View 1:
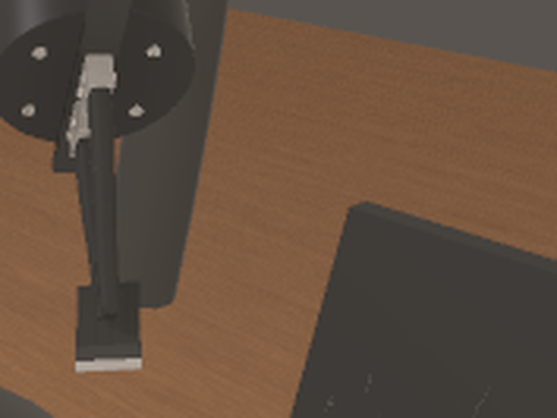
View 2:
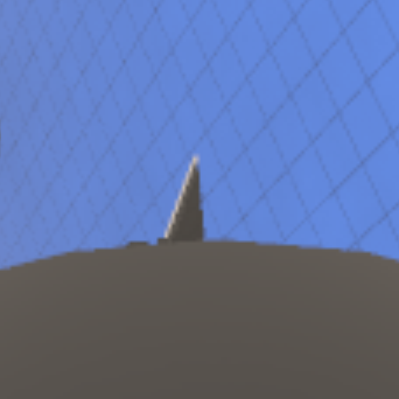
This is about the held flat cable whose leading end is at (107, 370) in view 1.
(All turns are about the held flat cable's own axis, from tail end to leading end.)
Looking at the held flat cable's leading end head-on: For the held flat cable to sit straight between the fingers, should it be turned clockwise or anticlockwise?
Clockwise
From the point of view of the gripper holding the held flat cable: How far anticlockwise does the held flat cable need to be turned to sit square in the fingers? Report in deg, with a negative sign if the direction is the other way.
19
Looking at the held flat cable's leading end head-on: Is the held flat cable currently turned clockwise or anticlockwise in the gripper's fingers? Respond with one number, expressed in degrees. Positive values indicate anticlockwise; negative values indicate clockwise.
19
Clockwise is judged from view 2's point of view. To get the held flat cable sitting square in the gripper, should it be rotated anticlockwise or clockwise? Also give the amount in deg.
Anticlockwise, 19°
